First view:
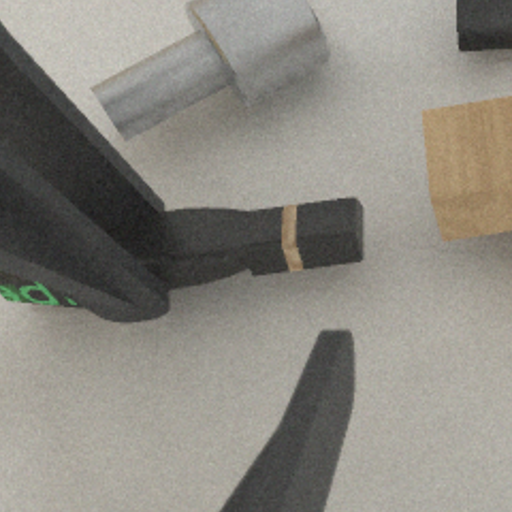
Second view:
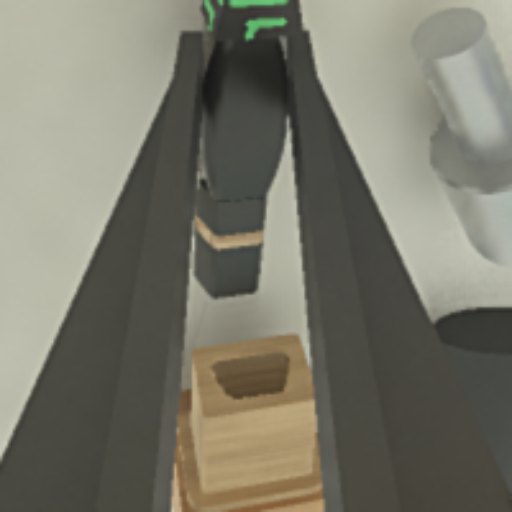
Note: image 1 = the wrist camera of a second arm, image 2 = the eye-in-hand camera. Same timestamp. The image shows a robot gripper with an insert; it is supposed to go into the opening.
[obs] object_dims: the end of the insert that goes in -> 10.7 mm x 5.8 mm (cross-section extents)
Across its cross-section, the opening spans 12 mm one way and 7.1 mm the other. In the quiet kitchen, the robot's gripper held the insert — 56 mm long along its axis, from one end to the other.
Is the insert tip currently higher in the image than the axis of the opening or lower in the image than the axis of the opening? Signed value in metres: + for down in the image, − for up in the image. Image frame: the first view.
0.0055

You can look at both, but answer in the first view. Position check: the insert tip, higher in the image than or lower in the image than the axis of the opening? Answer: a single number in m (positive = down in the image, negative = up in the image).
0.0055

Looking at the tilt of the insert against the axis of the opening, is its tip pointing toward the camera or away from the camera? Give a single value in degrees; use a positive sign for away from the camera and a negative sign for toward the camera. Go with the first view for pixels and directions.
-1

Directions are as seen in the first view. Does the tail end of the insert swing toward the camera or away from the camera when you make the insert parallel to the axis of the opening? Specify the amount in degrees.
toward, 1°

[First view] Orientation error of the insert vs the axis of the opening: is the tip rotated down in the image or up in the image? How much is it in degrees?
down, 2°

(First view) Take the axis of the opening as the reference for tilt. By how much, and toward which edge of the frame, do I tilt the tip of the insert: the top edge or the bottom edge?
2° toward the top edge

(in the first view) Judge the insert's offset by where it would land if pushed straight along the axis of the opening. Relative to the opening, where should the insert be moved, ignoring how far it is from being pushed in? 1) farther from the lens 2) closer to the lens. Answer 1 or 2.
2

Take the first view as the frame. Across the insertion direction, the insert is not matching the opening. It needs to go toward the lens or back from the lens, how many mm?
Toward the lens, 2.7 mm.

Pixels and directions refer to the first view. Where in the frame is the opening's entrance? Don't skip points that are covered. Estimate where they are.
(432, 176)

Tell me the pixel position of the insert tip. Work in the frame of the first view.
(359, 224)

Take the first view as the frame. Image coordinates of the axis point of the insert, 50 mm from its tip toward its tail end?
(40, 267)

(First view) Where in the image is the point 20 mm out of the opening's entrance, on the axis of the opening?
(302, 197)

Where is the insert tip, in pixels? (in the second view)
(230, 282)

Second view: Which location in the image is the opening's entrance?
(253, 373)

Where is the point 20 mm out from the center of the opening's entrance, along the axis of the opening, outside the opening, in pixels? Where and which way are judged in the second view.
(258, 266)

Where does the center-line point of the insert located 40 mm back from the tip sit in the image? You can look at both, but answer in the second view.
(249, 43)

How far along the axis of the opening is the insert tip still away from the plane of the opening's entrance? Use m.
0.0125 m

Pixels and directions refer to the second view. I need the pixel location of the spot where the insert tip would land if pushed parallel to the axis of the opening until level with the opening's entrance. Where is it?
(228, 346)

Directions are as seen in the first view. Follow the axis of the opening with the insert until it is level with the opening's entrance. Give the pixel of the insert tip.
(439, 211)
